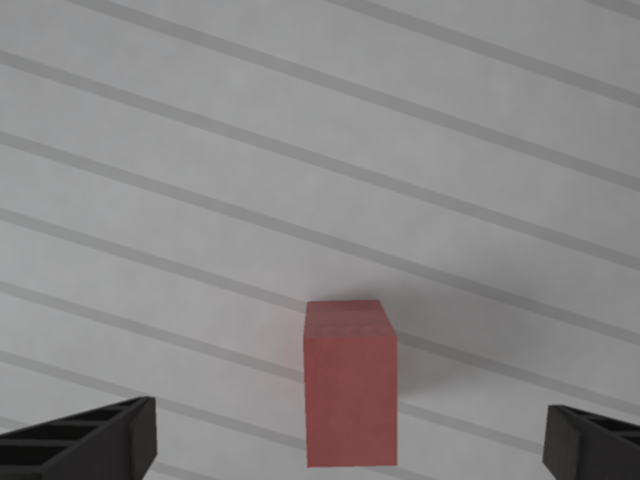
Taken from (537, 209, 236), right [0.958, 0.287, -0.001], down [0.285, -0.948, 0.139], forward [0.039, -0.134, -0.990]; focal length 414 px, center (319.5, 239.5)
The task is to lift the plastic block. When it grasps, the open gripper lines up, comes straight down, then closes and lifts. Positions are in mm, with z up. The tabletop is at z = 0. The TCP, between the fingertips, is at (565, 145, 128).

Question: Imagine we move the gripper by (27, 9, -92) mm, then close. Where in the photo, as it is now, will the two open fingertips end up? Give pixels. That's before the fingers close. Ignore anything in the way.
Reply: (286, 316) and (503, 321)

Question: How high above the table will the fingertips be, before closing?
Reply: 35 mm

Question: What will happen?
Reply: It's held firmly, and lifts cleanly.

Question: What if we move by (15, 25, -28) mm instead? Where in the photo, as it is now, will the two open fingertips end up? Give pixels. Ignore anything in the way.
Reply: (249, 325) and (569, 331)

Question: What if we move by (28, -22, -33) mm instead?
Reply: (252, 446) and (546, 451)

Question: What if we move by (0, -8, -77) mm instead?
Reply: (217, 344) and (450, 349)

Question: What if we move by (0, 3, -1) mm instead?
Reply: (161, 412) and (546, 419)

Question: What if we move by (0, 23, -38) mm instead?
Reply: (212, 309) and (510, 315)

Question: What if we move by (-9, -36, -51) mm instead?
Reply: (164, 425) and (427, 430)
